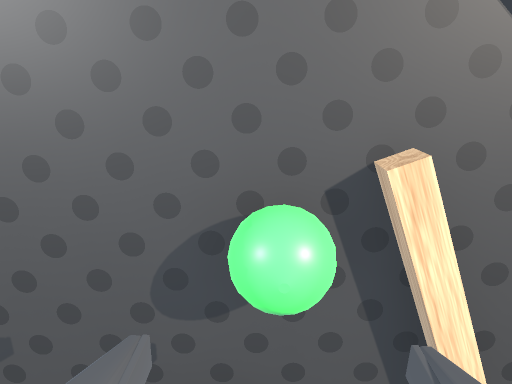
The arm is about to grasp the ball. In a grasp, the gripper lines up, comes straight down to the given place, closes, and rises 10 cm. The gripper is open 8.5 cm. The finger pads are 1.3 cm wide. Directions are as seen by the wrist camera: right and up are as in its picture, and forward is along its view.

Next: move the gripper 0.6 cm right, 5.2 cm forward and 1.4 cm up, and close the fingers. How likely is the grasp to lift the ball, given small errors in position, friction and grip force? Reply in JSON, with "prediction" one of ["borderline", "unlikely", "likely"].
{"prediction": "borderline"}
